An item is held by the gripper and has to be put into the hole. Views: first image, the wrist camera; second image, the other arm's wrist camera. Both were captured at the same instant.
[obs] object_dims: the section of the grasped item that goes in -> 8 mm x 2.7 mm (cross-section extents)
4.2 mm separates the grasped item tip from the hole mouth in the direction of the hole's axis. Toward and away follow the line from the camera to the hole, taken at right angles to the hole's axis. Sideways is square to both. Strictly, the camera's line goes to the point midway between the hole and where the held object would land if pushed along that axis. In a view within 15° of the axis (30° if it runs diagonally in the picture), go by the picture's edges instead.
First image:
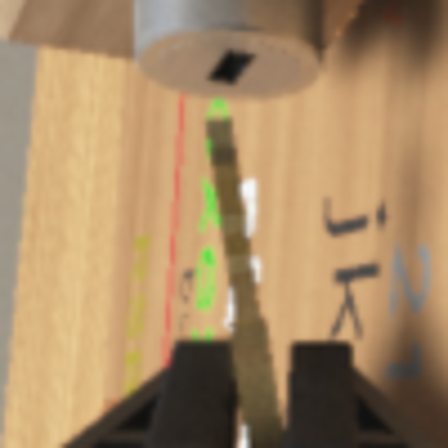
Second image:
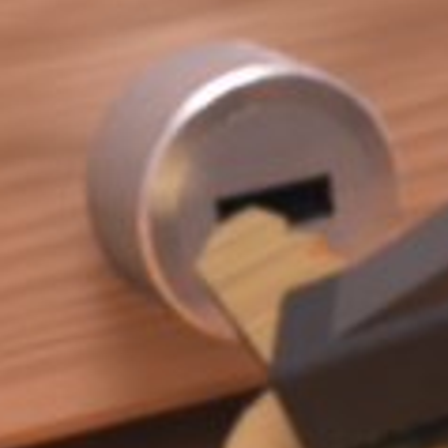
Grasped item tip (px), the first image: (218,121)
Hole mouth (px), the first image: (230,67)
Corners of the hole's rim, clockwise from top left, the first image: (227,49), (257,54), (234,84), (204,80)
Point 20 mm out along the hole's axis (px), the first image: (228,261)
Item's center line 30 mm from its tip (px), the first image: (262,415)
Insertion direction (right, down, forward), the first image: [-0.02, -0.98, 0.18]
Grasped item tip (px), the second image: (243,233)
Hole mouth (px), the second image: (275,207)
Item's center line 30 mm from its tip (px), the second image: (403,441)
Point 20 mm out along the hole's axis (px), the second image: (404,273)
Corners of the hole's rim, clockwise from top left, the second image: (213,198), (330,172), (335,216), (219,243)
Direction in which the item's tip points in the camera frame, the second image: [-0.42, -0.45, 0.79]
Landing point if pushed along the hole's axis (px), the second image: (217,219)
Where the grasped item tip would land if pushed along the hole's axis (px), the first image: (219,81)
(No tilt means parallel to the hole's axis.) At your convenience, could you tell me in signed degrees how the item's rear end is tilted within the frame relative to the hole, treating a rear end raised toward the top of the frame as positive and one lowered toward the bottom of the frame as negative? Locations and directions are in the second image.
-12°
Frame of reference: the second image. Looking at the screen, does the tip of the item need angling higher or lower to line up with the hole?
Lower
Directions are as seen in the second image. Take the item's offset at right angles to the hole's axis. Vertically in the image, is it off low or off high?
Low
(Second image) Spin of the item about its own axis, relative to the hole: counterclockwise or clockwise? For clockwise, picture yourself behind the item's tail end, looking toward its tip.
Counterclockwise
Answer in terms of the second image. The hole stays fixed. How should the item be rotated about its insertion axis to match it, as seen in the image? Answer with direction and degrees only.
clockwise 18 degrees
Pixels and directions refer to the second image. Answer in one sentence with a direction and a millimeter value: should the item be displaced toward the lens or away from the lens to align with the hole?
It should be displaced 3 mm away from the lens.
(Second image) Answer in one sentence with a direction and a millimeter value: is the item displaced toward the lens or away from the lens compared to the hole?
It is displaced 3 mm toward the lens.
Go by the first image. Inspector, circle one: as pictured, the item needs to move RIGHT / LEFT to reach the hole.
Right
